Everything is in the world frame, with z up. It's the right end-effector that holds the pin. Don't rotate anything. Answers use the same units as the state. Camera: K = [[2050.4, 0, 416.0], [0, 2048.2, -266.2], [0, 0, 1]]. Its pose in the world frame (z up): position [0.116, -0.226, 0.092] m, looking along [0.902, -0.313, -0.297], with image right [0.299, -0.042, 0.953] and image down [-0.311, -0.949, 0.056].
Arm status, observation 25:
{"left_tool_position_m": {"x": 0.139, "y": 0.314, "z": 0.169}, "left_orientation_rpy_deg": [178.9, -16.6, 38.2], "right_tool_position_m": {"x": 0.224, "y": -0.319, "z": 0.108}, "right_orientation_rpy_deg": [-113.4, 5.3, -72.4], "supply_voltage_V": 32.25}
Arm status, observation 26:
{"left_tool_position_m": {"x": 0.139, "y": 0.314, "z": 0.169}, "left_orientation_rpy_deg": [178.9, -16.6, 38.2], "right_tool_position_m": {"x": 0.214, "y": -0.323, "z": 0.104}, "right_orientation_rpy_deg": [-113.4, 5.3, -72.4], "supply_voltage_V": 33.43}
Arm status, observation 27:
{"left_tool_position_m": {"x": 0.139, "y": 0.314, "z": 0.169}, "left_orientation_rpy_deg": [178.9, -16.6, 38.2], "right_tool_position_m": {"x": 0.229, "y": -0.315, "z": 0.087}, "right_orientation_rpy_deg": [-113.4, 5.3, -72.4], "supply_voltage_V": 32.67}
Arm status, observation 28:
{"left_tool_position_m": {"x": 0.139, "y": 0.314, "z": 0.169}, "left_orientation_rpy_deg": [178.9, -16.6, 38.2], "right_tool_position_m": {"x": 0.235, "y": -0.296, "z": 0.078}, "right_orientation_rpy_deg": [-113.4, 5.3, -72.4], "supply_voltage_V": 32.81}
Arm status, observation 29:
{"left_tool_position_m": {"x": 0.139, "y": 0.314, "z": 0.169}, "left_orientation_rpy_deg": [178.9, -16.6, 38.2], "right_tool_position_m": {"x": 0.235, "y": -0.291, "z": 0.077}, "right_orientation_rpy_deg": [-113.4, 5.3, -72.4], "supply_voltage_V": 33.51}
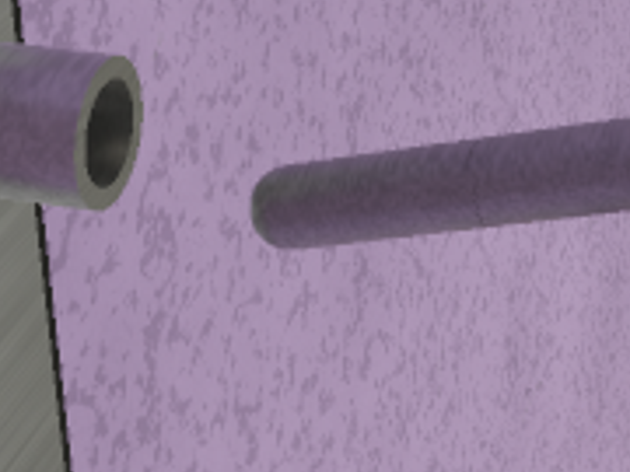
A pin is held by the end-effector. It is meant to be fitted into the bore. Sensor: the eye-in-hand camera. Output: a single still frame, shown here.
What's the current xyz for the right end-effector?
{"x": 0.235, "y": -0.291, "z": 0.077}
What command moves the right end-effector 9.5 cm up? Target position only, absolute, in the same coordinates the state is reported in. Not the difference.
{"x": 0.235, "y": -0.291, "z": 0.172}
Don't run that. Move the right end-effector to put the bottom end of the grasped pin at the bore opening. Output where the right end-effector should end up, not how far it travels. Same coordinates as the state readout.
{"x": 0.234, "y": -0.285, "z": 0.066}
